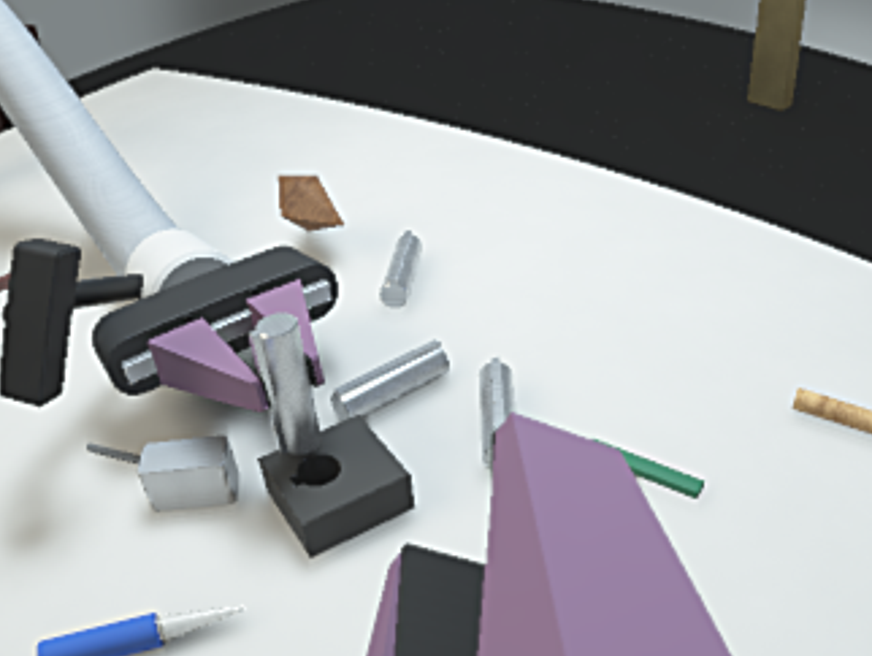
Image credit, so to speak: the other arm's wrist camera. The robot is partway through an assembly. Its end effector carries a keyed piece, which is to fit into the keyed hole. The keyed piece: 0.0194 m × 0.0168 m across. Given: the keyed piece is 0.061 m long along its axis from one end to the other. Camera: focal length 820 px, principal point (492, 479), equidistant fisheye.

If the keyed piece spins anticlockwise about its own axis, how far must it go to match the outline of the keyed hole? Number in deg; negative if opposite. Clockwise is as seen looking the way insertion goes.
-2
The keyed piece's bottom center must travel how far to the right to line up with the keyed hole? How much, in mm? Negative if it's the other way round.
3.9
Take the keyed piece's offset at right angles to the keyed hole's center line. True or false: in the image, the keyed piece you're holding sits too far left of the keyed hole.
True
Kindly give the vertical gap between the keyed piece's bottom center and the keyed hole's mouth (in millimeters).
4.0 mm
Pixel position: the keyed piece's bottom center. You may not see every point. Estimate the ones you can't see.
(302, 442)
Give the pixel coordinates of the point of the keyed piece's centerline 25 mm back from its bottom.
(292, 396)
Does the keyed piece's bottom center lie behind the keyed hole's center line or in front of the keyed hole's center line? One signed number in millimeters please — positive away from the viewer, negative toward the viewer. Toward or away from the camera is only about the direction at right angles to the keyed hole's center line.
14.9
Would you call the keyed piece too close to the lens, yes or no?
No
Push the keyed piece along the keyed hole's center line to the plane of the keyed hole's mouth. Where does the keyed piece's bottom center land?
(304, 449)
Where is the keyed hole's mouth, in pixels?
(318, 469)
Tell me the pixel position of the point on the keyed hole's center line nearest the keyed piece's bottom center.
(317, 462)
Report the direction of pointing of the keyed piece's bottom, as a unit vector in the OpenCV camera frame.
[0.02, 0.71, 0.70]
